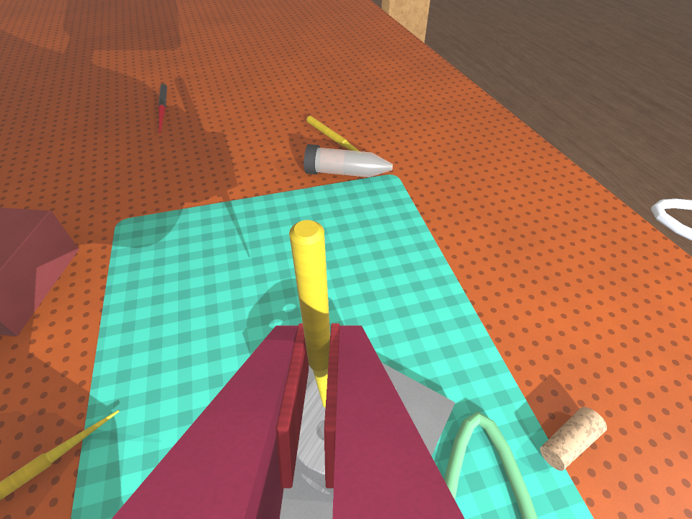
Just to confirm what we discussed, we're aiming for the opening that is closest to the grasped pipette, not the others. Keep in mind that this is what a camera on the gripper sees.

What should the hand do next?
It's lined up and straight, so push it straight in.
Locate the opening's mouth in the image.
x=327, y=429
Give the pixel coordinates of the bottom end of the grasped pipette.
x=324, y=405
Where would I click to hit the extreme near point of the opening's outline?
x=328, y=440
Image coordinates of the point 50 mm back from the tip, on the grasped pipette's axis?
x=316, y=327
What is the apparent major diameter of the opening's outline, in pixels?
22 px
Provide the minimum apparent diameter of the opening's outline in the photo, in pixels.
21 px
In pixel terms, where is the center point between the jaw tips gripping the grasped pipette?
x=319, y=346
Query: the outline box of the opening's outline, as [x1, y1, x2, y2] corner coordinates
[316, 419, 337, 440]
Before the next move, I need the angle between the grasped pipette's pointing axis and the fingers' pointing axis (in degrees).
62 deg
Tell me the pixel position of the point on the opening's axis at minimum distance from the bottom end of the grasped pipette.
x=324, y=407
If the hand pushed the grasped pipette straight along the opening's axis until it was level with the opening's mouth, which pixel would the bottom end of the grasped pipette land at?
x=326, y=428
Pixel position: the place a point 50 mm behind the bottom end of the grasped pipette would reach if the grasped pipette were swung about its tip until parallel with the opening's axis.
x=316, y=327
